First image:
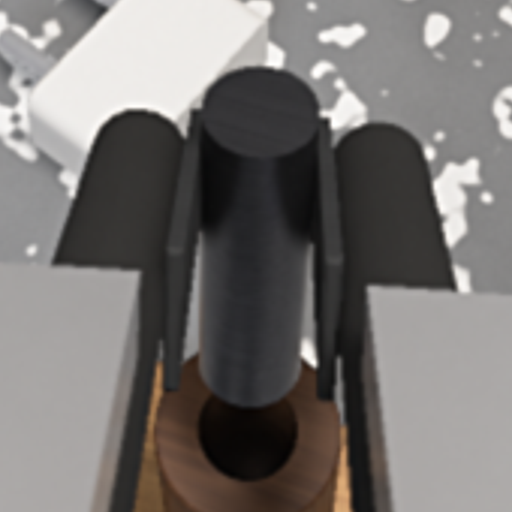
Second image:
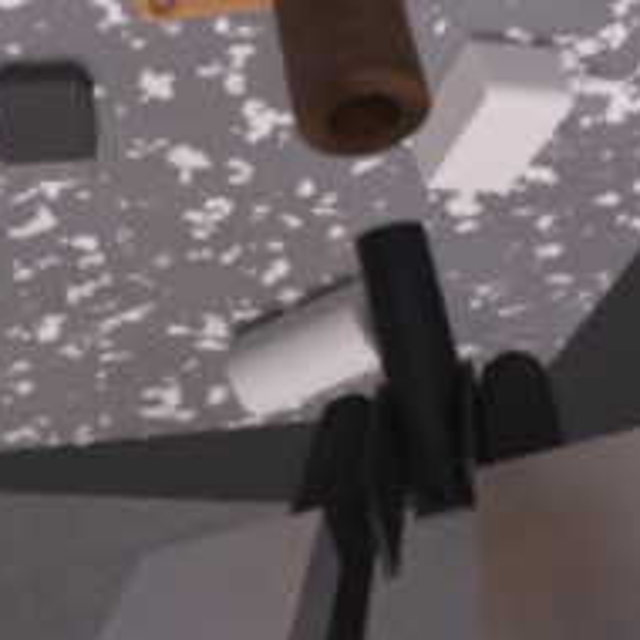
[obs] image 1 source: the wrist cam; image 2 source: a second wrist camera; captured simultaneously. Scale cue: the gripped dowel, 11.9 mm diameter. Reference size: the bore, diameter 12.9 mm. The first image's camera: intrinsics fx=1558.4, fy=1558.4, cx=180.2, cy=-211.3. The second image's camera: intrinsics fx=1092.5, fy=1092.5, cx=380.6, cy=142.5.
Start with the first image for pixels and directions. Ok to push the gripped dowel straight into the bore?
Not yet. Tilt the gripped dowel's rear end 11.8° toward the viewer, pivoting on its leading end. Then slide it straight in.
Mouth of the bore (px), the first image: [247, 429]
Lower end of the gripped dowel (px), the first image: [249, 359]
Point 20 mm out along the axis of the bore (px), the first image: [246, 369]
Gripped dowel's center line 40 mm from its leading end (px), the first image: [259, 129]
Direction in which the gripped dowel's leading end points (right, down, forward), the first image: [0.00, 0.80, 0.60]
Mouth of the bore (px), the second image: [364, 117]
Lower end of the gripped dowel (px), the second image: [389, 235]
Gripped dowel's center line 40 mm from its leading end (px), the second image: [450, 491]
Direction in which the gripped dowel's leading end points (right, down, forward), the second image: [-0.22, -0.90, 0.38]
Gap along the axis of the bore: 24 mm
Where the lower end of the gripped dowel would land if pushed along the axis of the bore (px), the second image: [362, 117]
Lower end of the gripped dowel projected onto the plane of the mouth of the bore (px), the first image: [250, 430]
